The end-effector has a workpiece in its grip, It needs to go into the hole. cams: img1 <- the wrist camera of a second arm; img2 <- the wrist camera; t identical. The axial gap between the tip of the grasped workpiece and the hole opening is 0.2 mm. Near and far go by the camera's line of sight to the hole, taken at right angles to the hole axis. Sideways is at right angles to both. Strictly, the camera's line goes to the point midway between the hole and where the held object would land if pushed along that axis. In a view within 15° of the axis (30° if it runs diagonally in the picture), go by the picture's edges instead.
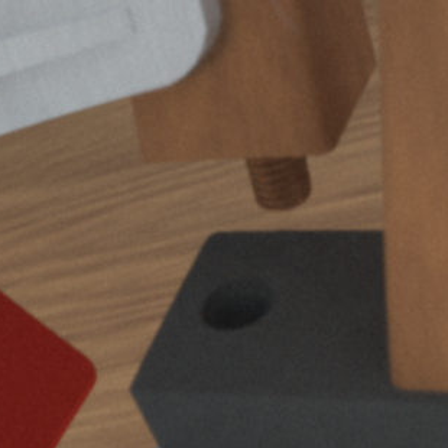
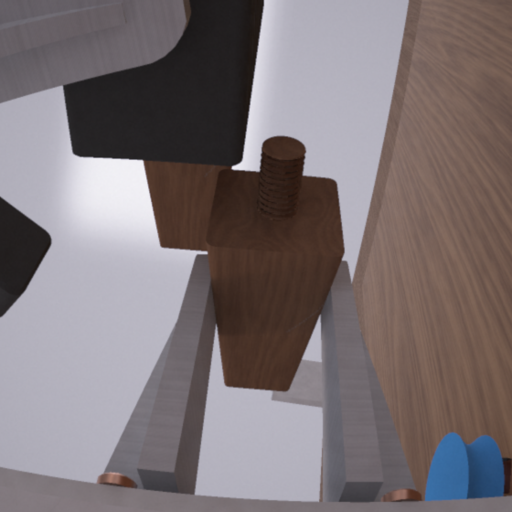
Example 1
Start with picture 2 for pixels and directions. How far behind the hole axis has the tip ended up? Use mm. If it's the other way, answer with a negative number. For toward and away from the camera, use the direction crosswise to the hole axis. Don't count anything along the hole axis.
-2

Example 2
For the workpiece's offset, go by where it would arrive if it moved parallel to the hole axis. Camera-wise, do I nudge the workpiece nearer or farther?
farther

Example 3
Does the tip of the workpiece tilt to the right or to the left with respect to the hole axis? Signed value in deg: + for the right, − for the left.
0

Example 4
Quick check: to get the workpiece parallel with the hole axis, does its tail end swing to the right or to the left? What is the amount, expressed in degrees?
0°

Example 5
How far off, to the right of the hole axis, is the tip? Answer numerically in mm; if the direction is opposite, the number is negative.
21

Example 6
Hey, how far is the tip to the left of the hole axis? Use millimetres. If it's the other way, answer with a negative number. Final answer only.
-21
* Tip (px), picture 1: (284, 196)
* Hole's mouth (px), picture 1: (237, 303)
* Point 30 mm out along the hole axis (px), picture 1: (166, 71)
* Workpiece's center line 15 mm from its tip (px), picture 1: (262, 98)
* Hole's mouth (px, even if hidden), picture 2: (163, 135)
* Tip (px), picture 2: (284, 146)
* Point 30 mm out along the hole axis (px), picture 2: (170, 259)
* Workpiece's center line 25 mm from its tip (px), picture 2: (271, 252)
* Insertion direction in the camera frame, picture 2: [0.05, -0.73, -0.69]
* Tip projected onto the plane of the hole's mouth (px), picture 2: (284, 145)
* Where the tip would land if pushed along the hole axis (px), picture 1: (284, 197)
